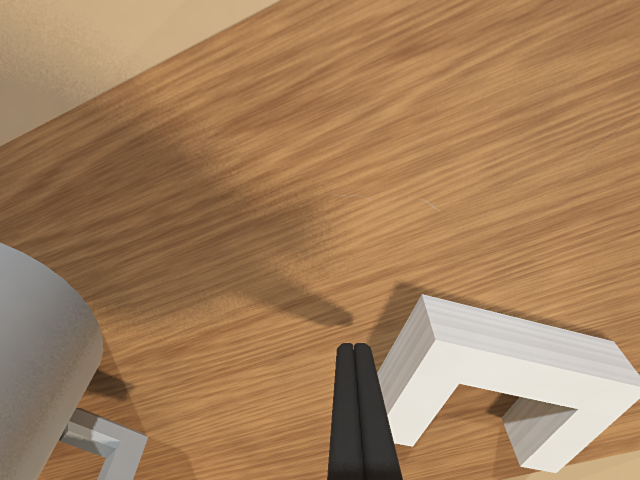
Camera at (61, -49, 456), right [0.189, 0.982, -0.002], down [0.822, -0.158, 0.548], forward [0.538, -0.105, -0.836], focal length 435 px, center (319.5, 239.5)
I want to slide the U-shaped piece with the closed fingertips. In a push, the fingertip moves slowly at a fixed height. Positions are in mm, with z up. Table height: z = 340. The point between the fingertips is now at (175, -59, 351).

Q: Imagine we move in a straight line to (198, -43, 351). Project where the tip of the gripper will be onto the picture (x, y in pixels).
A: (403, 384)

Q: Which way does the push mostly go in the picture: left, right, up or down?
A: right

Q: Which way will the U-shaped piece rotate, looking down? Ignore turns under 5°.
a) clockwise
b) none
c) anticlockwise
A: c

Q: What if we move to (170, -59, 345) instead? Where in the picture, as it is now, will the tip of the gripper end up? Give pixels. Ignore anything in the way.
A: (350, 325)

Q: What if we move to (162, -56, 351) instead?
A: (357, 319)
